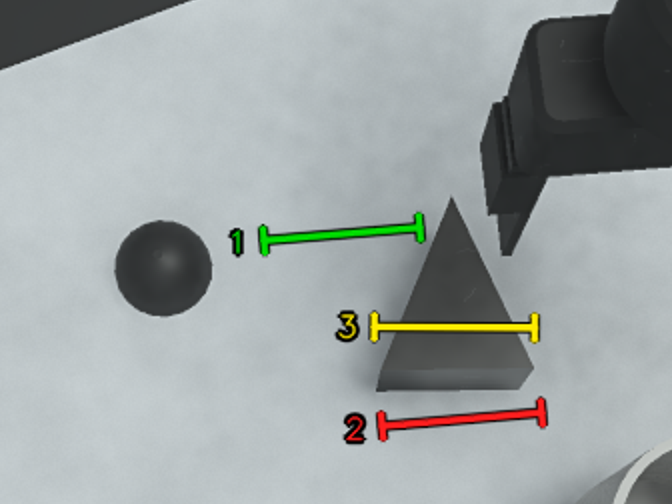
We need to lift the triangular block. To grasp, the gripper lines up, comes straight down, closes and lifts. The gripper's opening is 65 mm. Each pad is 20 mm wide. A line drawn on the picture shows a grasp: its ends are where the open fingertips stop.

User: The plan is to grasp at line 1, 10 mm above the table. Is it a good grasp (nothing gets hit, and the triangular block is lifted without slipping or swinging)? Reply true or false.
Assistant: false
